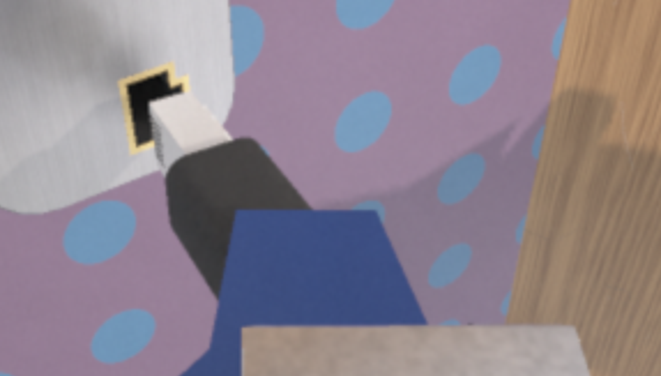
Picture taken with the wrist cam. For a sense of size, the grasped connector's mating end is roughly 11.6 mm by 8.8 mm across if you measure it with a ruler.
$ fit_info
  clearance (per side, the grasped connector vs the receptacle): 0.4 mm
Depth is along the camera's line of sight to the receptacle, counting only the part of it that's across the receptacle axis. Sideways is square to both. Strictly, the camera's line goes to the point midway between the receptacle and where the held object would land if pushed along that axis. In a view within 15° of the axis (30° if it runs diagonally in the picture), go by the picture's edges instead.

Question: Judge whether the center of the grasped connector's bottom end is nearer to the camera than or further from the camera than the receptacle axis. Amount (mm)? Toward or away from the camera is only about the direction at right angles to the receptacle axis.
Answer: nearer, 1.9 mm
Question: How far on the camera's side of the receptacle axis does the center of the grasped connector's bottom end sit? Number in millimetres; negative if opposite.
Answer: 1.9
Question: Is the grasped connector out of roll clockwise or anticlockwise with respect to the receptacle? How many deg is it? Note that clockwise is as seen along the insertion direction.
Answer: clockwise, 1.2 degrees
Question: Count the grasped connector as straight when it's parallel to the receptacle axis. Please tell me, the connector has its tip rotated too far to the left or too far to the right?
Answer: Too far to the right.
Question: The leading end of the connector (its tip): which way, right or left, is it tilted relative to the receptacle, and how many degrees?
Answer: Right, 4.0°
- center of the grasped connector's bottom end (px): (172, 127)
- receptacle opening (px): (151, 109)
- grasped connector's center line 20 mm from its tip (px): (228, 205)
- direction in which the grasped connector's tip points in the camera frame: [-0.44, -0.60, 0.67]
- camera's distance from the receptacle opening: 15.1 cm
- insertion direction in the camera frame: [-0.51, -0.57, 0.65]
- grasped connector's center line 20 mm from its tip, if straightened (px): (238, 200)
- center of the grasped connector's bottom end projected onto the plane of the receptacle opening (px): (147, 100)
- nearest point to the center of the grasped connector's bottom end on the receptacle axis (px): (176, 136)
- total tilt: 4.4 degrees
